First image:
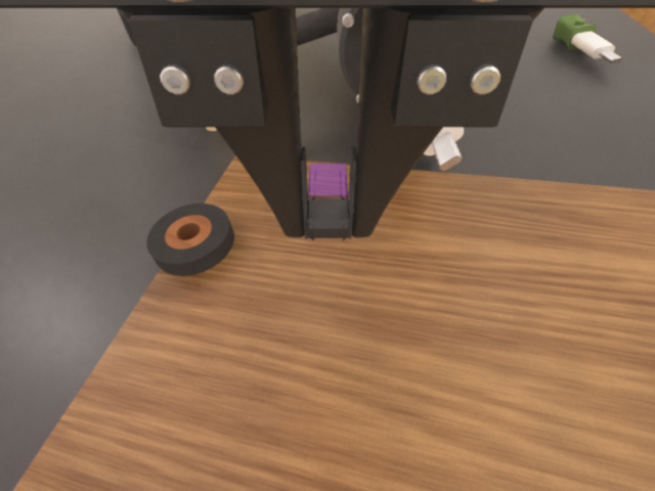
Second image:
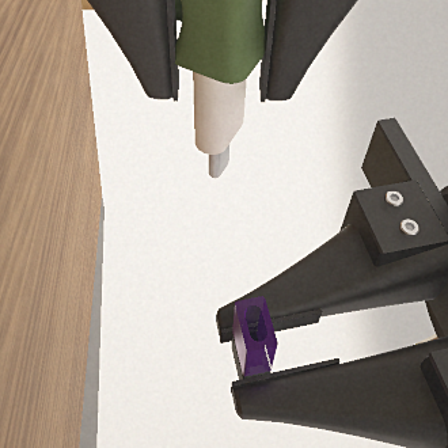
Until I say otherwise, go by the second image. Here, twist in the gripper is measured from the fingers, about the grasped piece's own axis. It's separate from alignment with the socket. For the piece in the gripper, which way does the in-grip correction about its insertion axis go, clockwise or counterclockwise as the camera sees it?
counterclockwise
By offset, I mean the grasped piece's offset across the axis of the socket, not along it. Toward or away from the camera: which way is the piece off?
Away from the camera
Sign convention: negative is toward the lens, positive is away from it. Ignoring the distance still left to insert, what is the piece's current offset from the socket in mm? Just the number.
33.2
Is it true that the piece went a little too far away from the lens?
Yes
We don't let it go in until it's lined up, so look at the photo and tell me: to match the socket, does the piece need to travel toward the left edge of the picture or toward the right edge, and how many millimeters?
Toward the right edge, 9.9 mm
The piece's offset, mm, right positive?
-9.9 mm
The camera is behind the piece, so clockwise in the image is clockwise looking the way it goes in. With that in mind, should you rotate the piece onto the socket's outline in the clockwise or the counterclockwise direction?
Rotate it in the counterclockwise direction.
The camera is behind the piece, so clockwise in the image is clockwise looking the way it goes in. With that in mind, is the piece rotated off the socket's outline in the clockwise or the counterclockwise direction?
It's rotated off in the clockwise direction.
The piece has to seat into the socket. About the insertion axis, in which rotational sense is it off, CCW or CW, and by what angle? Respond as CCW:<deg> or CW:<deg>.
CW:41
